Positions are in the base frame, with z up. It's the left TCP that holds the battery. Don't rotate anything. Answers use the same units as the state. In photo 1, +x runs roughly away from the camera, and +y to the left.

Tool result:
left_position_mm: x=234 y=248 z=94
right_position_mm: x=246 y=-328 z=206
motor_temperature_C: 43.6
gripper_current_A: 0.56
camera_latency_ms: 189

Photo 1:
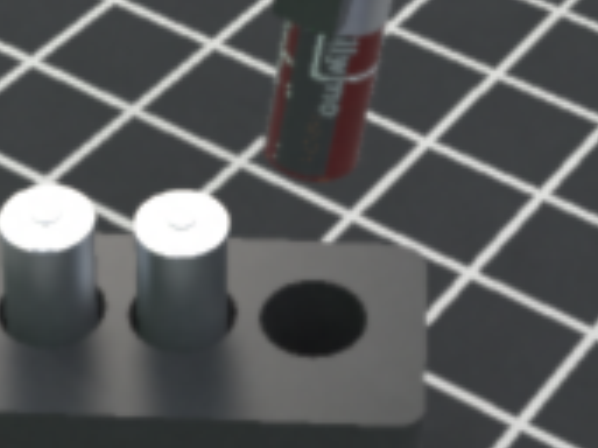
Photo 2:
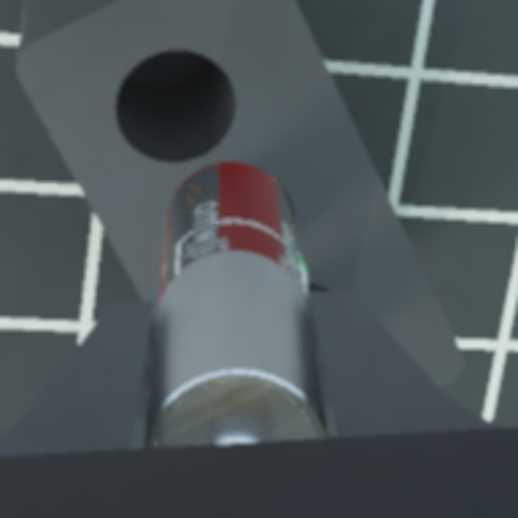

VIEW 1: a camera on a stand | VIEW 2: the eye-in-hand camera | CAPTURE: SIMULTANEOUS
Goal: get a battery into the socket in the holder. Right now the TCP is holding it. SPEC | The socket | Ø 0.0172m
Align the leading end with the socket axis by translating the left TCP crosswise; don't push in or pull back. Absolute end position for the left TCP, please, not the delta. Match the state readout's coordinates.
x=237 y=247 z=94
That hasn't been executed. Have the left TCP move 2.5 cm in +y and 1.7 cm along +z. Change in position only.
x=0 y=25 z=17
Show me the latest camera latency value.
189 ms
